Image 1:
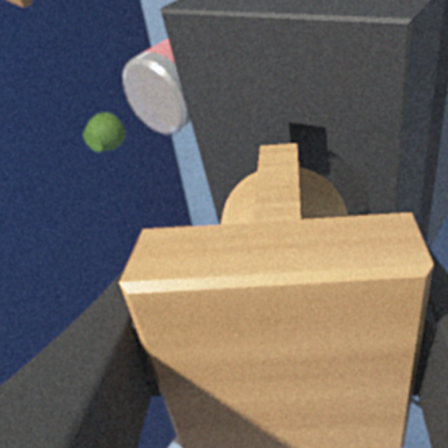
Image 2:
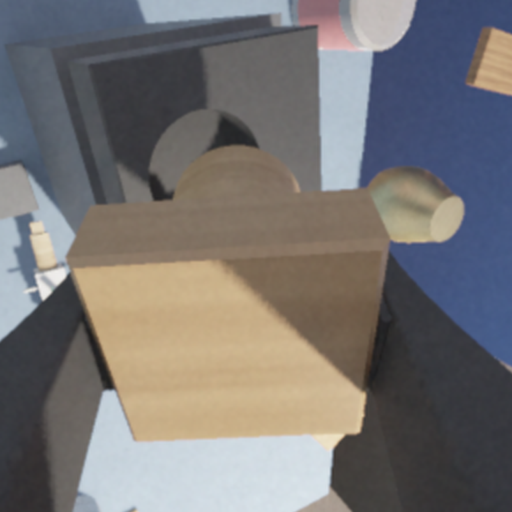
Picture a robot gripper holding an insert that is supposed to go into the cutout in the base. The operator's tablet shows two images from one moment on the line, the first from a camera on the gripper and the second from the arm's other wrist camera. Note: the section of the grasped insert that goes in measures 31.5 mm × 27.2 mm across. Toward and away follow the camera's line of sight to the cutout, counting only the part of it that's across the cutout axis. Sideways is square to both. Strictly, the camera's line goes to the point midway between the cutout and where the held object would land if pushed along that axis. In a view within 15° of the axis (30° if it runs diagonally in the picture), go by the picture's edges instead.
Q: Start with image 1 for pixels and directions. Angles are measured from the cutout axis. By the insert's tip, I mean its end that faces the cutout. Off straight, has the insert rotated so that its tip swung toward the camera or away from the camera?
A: Away from the camera
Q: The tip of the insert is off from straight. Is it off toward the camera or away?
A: away
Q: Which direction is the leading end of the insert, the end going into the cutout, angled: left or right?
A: left
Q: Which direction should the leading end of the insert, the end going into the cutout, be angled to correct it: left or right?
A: right
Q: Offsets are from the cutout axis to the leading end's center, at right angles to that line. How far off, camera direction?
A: 2.8 mm too close to the camera.
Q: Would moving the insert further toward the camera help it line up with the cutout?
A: No
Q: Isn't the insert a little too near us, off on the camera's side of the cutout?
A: Yes
